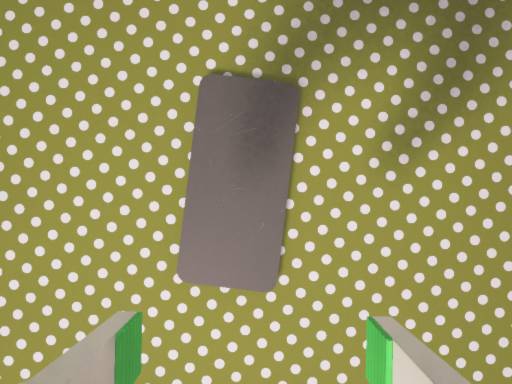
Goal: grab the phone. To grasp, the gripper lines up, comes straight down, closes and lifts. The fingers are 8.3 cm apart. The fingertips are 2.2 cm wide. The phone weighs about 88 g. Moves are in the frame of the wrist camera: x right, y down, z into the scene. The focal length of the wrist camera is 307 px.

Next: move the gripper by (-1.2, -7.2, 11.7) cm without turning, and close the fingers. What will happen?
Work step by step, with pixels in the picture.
Open fingertips: (183, 169) and (293, 171)
Their height above the table: 0.7 cm
Way in: clear.
The fingers overlap it by 0.3 cm from their tips.
Width at the pads: 7.7 cm
Once gripped, the pads press on it about 5° from head-on.
Weight: about 88 g
Center of mass: (238, 183), 0.9 cm horizontally from the middle of where it's gripped
The pads can hold that.
Answer: It's held firmly, and lifts cleanly.
